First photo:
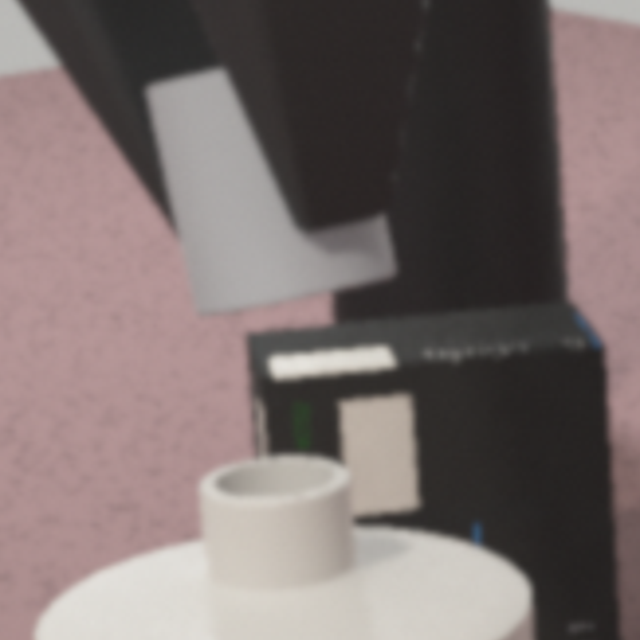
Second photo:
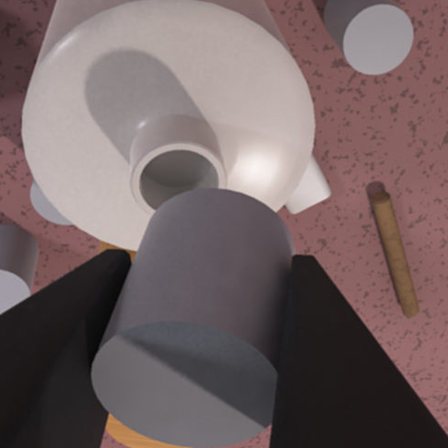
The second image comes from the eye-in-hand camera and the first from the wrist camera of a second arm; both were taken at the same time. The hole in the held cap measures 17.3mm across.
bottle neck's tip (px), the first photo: (274, 478)
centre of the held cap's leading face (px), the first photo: (296, 296)
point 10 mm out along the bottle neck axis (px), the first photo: (267, 387)
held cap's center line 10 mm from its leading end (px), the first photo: (276, 200)
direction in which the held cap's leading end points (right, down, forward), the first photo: [0.21, 0.98, 0.06]
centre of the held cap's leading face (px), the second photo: (220, 249)
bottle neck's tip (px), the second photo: (179, 184)
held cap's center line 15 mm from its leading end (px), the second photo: (201, 329)
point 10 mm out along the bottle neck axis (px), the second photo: (183, 219)
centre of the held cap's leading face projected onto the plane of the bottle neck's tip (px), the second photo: (207, 172)
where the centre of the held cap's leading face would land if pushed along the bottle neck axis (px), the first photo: (311, 485)

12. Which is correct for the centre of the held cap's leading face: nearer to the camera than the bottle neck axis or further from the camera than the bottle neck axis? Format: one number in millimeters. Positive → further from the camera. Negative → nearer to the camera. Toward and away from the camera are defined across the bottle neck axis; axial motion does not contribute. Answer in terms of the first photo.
-3.2

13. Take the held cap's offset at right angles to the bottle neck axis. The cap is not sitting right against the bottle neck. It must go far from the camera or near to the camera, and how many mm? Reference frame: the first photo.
Far from the camera, by 3.2 mm.

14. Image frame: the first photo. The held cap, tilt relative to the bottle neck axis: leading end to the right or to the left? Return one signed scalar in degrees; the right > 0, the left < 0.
8

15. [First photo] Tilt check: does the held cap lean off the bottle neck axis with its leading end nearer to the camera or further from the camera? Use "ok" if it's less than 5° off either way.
nearer

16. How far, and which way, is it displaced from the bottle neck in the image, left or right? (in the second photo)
4.6 mm right

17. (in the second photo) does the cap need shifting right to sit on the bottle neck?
no
